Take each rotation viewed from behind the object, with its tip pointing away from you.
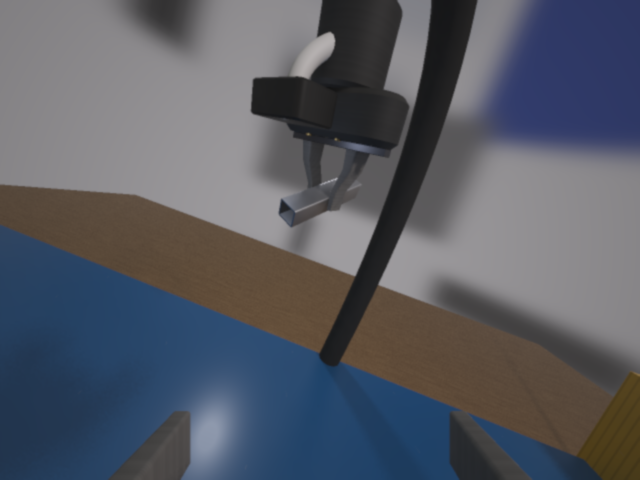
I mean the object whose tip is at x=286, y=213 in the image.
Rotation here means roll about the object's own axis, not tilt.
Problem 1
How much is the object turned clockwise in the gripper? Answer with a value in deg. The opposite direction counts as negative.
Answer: -21
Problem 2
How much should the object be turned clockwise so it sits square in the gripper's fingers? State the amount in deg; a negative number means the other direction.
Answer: 21
